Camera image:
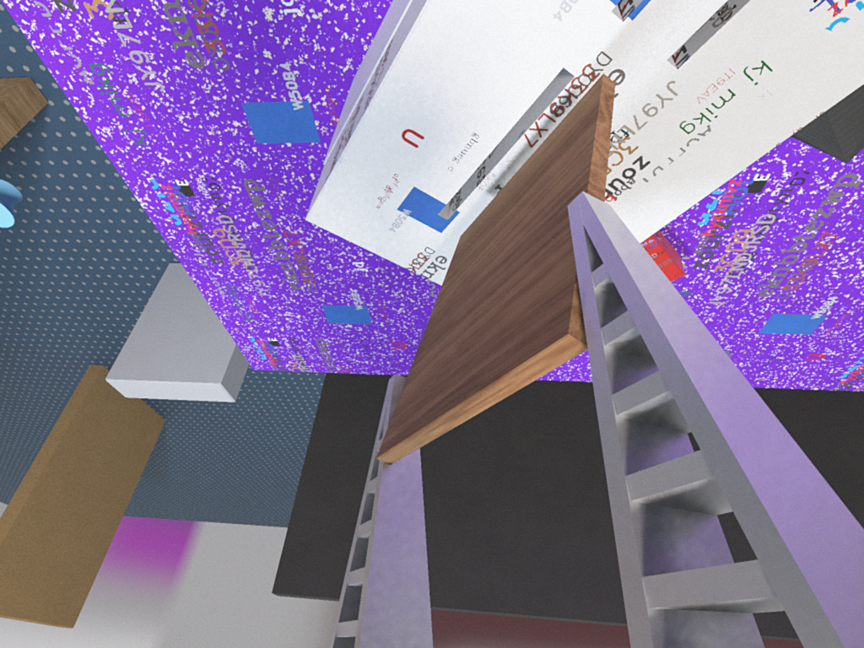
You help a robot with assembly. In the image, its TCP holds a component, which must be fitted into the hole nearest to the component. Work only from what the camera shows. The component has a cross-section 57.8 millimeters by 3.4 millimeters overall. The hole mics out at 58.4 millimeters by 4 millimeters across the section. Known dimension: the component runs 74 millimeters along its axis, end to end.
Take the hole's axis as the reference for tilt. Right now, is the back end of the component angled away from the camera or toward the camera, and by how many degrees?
Toward the camera, 5 degrees
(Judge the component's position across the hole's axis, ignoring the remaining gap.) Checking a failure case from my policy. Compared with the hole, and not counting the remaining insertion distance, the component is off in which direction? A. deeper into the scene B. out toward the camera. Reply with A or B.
B
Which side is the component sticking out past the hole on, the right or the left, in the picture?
right
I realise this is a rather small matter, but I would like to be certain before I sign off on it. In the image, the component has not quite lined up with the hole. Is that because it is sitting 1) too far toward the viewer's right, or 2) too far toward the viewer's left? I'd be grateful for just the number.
1
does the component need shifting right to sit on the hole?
no
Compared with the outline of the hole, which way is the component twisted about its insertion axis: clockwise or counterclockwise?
It's twisted counterclockwise.
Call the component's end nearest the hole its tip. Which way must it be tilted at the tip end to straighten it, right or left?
left
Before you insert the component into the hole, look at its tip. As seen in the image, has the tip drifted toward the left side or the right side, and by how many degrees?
The right side, 10 degrees
